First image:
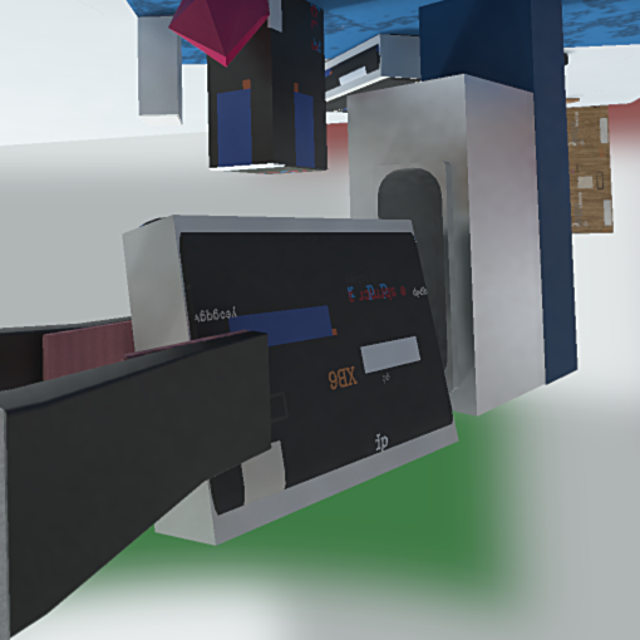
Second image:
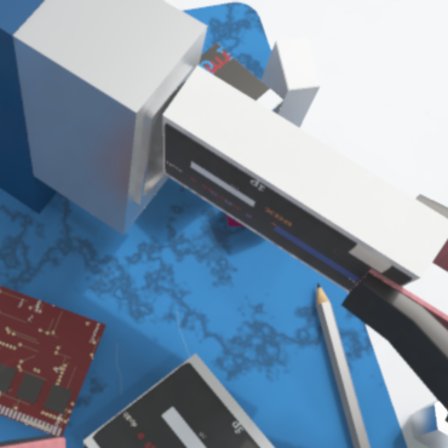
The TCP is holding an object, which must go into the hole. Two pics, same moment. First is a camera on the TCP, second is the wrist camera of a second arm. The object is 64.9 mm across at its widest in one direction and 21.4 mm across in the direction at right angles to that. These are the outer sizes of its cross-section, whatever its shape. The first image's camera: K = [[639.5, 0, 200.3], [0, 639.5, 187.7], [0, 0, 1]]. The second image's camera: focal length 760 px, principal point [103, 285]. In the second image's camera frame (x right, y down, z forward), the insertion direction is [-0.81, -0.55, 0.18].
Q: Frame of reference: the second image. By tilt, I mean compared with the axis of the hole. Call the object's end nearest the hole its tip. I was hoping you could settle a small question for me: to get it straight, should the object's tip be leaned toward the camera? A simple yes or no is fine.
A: No
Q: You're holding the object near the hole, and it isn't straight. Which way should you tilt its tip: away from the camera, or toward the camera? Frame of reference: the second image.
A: away
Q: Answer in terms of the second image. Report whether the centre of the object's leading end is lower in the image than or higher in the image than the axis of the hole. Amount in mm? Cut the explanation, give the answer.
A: 7.8 mm higher
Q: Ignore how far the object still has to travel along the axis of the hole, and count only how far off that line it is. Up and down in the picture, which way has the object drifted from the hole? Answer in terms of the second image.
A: Up
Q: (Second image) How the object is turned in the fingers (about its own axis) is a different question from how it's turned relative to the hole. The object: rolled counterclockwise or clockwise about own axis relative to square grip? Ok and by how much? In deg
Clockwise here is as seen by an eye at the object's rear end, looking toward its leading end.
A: 12° counterclockwise
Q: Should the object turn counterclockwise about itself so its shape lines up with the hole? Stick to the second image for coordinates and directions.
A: no
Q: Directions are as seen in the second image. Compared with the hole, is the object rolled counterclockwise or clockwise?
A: counterclockwise
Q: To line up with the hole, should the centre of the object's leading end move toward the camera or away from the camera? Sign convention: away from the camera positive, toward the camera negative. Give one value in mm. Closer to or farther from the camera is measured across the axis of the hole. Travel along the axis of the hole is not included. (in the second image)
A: 14.0
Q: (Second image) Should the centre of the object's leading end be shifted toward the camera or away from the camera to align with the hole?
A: away
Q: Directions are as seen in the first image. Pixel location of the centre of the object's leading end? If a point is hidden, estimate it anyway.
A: [404, 327]
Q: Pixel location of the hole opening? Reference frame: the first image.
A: [410, 273]
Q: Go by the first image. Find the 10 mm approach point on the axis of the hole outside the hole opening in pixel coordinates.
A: [393, 276]
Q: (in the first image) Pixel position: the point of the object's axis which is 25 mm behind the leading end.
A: [355, 336]
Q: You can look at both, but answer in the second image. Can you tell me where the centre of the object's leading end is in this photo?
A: [178, 126]
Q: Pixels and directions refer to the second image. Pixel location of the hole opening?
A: [164, 142]
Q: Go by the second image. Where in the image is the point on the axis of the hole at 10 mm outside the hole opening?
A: [186, 156]
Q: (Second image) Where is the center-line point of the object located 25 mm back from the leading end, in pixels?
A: [237, 163]
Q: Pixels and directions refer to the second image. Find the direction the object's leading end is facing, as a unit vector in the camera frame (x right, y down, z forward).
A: [-0.82, -0.56, 0.15]
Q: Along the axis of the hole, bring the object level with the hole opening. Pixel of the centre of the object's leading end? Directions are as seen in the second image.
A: [168, 119]
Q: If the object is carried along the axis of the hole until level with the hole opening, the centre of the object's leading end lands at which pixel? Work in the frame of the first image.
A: [412, 325]
